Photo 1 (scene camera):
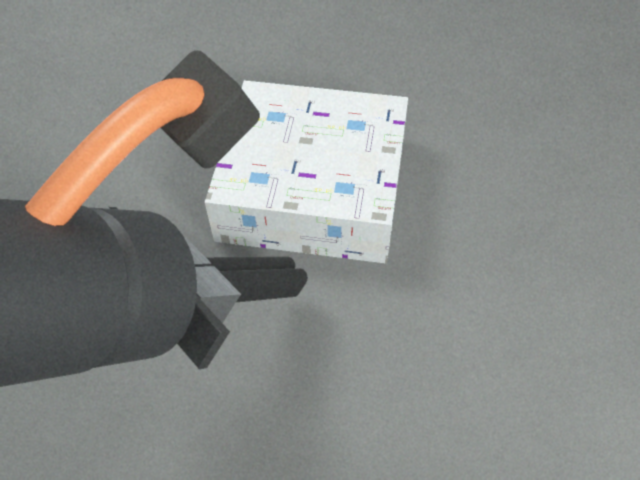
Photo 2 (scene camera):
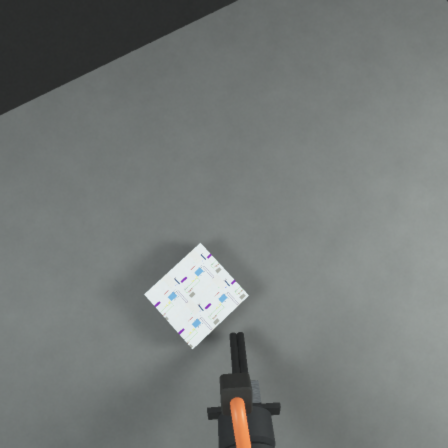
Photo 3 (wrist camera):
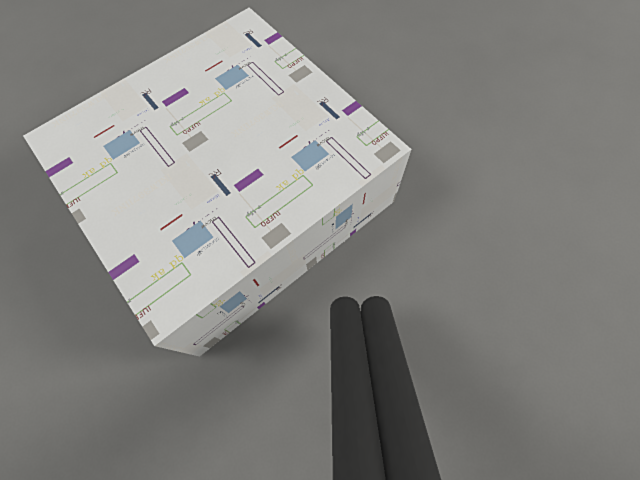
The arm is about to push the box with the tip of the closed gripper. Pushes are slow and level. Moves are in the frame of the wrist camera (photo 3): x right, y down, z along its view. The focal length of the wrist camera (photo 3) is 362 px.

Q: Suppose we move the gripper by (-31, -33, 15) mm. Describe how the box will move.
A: It slides along with almost no turn.
